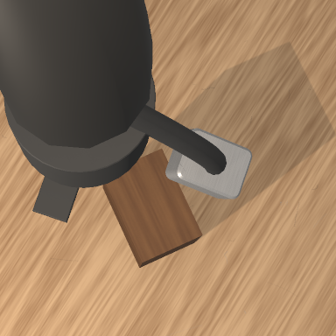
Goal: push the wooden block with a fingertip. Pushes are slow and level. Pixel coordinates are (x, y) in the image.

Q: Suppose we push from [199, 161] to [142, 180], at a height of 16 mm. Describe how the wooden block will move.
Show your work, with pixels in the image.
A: In the image, it goes mostly left.
The center of mass is at [150, 210].
The push's line passes above the center of mass.
Pushing left, above the center of mass, turns it counterclockwise.
Answer: It slides, and turns counterclockwise by about 40° (seen from above).
